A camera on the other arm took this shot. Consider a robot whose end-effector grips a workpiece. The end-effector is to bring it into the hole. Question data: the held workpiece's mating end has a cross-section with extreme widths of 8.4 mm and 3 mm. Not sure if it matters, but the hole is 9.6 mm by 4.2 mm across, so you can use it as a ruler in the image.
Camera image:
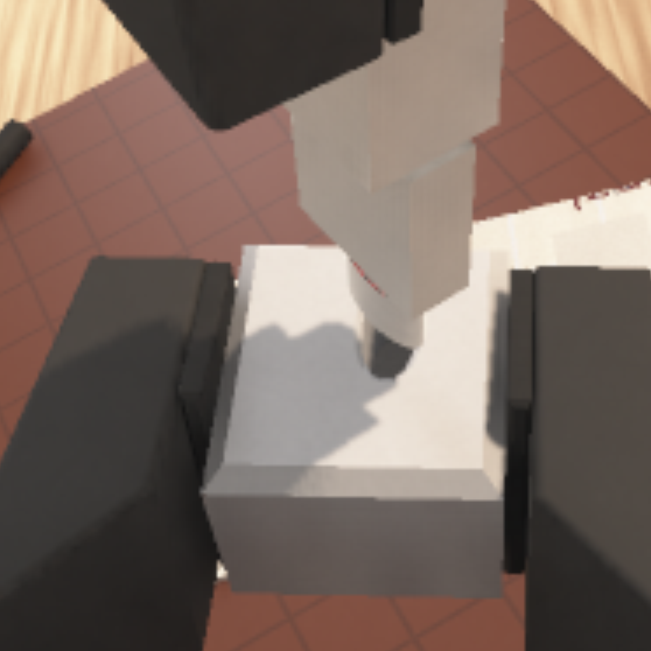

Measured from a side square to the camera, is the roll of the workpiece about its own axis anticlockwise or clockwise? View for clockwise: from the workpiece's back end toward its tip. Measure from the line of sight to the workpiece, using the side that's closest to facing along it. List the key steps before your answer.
Across its tip, its midline runs from (369, 321) to (401, 302)
Square to the camera, that would run from (366, 312) to (405, 311)
So it's rolled about 36° anticlockwise
Answer: Anticlockwise
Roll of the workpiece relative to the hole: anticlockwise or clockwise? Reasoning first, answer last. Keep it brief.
Across its tip, its midline runs from (369, 321) to (401, 302)
Matched to the hole, that would run from (366, 311) to (405, 313)
So it's rolled about 41° anticlockwise
Answer: Anticlockwise
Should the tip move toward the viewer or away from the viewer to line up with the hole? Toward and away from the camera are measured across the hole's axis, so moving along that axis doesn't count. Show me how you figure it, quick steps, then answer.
Tip at (385, 312), hole at (389, 326)
Gap along the axis ≈ 3.3 mm
Pushed straight in, it lands at (388, 340)
Its miss has a component of 14.6 px toward the viewer
Scale that way ≈ 10.27 px/mm
Offset = 14.6 / 10.27 = 1.4 mm
Answer: Away
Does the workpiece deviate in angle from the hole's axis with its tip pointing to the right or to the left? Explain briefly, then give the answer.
Tip at (385, 312)
20 mm back along its center line: (378, 109)
If it were straight, that would be at (365, 98)
The difference has a component of 12.0 px to the right
At about 16.51 px/mm, that's 12.0 / 16.51 = 0.7 mm
Its back end leans asin(0.7 / 20) = 2° that way, so its tip points to the left
Answer: Left
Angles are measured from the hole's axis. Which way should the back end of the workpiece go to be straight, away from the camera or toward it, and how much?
Away from the camera, 3 degrees.
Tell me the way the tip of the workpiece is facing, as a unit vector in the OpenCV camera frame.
[-0.06, 0.54, 0.84]
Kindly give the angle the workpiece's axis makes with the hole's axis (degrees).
3°
